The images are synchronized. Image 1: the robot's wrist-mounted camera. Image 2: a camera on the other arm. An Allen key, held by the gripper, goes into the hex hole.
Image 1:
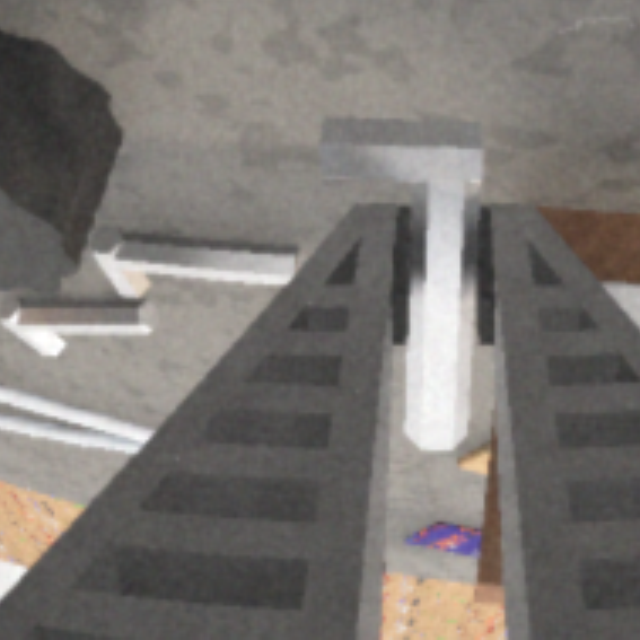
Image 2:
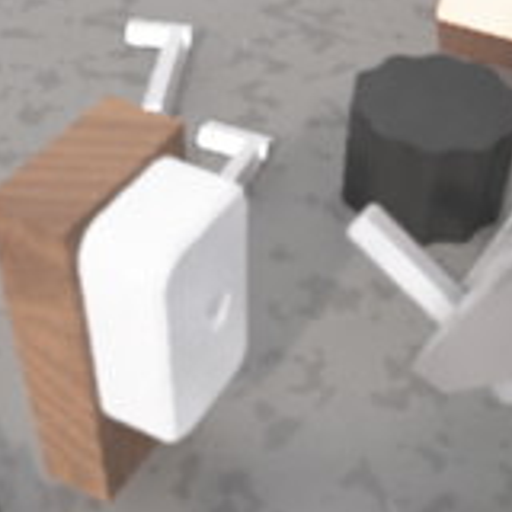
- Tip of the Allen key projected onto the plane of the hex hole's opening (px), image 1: (435, 472)
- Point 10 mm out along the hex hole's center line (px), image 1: (608, 378)
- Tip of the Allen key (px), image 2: (359, 218)
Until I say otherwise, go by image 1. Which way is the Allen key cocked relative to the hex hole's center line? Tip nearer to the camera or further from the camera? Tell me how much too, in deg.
Nearer, 33 degrees
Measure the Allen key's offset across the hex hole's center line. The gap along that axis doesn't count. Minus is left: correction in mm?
16.7 mm
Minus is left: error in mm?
-16.7 mm
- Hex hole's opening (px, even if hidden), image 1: (597, 411)
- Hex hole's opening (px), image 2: (215, 312)
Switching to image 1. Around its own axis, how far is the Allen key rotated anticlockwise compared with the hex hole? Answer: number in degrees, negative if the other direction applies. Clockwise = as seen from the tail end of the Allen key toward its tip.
6
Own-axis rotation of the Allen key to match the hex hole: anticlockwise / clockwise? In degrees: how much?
Clockwise, 6 degrees
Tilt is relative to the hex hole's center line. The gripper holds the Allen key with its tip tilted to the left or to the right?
The tip is tilted to the right.
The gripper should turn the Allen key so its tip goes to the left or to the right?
So the tip goes to the left.
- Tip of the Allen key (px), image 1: (436, 436)
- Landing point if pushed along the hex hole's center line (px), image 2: (279, 188)
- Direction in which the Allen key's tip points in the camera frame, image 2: [-0.72, -0.64, -0.25]
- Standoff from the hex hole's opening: 12.6 mm
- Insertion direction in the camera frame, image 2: [-0.89, -0.39, 0.24]
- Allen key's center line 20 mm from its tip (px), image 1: (442, 271)
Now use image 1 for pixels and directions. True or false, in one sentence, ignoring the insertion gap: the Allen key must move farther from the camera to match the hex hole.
True, it must move farther from the camera.
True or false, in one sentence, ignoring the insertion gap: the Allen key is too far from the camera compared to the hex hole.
False, it is not too far from the camera.
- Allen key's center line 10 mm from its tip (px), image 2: (410, 268)
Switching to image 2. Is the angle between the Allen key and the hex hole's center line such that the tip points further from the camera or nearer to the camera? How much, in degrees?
Nearer, 26 degrees
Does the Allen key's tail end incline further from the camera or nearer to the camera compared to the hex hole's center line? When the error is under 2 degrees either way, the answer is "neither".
Further
